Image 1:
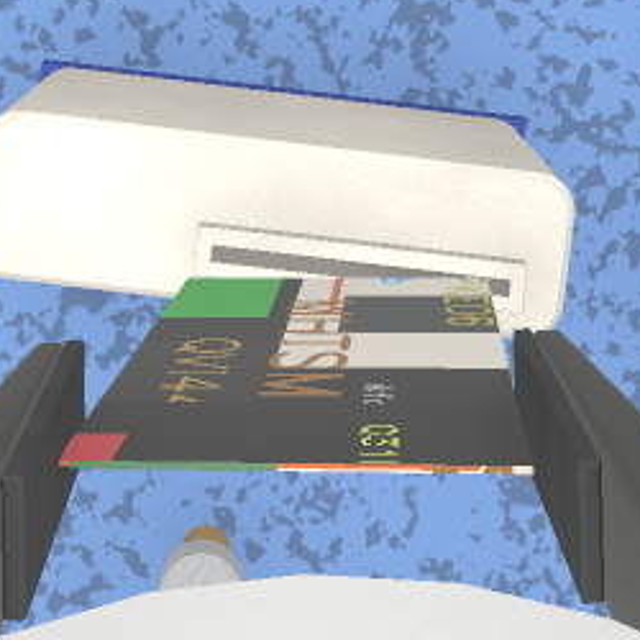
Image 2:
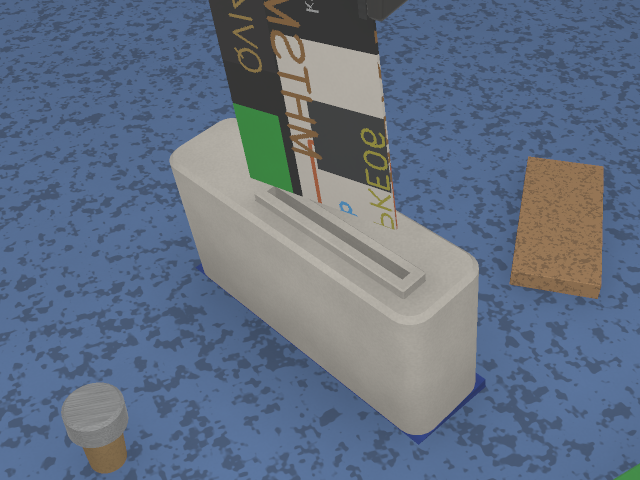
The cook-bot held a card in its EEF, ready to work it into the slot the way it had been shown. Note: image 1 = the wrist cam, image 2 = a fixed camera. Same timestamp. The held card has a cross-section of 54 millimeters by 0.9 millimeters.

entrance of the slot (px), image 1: (360, 270)
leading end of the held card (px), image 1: (335, 280)
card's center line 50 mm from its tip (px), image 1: (315, 367)
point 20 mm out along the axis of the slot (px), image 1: (367, 307)
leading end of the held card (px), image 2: (319, 202)
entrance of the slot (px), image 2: (333, 229)
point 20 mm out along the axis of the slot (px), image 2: (326, 177)
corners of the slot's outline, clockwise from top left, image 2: (266, 191), (274, 185), (410, 272), (402, 279)
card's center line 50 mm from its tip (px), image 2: (290, 40)
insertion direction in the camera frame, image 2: [0.11, 0.70, 0.70]
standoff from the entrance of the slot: 7.7 mm
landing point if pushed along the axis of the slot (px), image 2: (322, 221)
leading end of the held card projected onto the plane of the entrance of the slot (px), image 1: (334, 266)

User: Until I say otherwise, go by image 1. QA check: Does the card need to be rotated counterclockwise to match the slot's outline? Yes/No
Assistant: No

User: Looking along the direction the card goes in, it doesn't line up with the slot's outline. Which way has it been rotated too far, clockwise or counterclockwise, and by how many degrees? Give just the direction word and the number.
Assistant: counterclockwise 8

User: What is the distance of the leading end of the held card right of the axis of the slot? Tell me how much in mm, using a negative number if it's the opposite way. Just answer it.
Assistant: -4.8

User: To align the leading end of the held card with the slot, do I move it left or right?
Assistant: right

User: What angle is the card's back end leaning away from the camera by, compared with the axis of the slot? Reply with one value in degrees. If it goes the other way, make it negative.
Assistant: -5

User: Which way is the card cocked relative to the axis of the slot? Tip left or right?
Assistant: right

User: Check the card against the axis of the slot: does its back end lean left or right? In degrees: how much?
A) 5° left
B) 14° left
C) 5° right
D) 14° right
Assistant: A

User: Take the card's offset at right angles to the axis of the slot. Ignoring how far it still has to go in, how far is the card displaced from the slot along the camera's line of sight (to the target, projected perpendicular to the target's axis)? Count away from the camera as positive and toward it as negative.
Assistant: -1.5 mm

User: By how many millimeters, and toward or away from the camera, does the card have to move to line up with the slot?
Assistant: 1.5 mm away from the camera.

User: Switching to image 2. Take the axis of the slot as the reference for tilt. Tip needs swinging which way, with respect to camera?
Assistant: Away from the camera.

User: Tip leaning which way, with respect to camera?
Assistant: Toward the camera.
